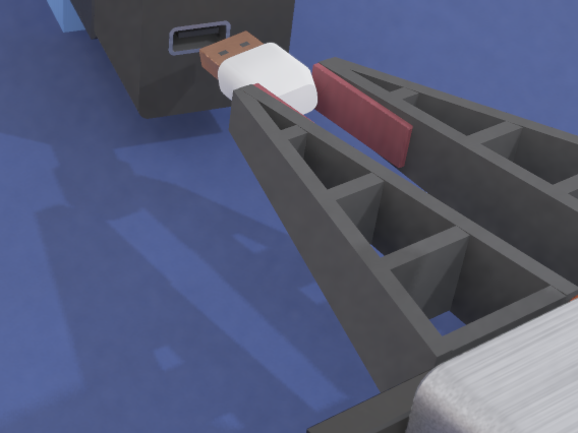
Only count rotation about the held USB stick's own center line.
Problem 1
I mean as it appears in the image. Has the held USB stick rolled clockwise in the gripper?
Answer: No
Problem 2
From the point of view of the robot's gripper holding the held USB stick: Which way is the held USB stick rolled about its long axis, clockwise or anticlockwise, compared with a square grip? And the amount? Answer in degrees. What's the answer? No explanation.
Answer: Anticlockwise, 11°
